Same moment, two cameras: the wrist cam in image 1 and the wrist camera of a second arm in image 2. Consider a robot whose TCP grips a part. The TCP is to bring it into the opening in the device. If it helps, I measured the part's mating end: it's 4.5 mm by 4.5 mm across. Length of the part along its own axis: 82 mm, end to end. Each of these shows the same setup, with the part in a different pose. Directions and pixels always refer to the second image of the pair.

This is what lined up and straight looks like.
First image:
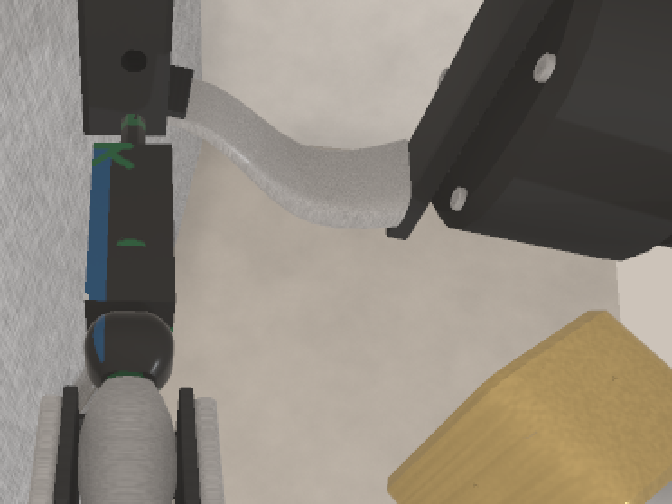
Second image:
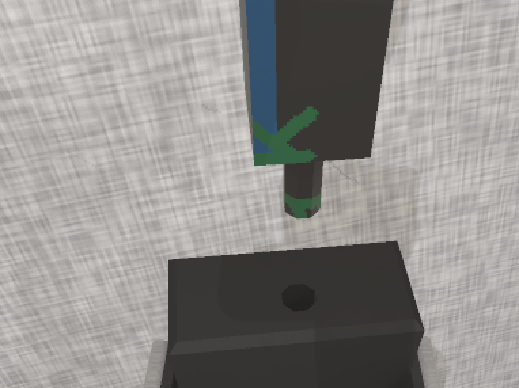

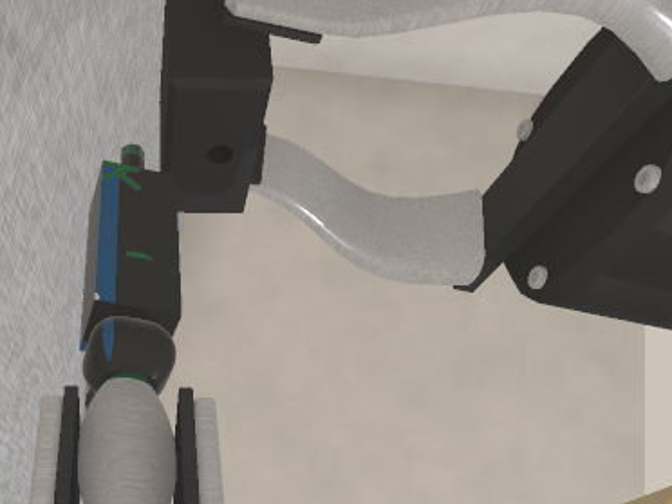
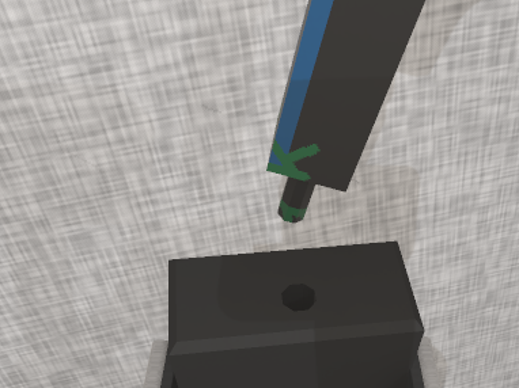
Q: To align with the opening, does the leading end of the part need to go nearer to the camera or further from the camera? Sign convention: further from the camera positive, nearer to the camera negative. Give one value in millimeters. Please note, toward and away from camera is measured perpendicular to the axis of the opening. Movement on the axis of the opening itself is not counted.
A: -17.2
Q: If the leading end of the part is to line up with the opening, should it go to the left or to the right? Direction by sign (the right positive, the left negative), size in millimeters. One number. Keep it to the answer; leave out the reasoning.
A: 1.6
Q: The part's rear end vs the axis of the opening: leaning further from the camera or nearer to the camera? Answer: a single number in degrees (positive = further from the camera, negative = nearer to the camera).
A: 2
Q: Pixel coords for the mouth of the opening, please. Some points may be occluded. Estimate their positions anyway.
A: (298, 297)

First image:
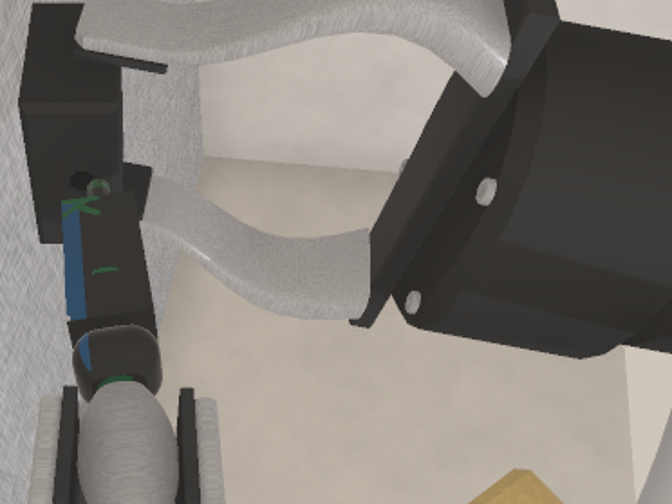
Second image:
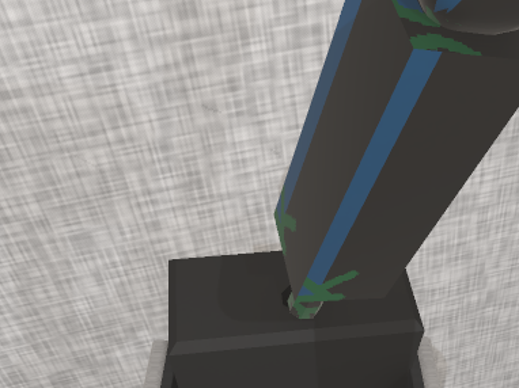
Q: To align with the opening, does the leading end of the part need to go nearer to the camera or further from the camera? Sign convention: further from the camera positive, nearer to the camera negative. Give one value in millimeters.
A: 3.3
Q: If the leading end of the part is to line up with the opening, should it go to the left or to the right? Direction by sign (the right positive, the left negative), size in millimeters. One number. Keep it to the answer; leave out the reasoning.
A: -0.7
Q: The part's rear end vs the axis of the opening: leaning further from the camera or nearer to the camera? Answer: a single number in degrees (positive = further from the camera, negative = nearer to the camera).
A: -4
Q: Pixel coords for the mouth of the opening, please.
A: (298, 297)
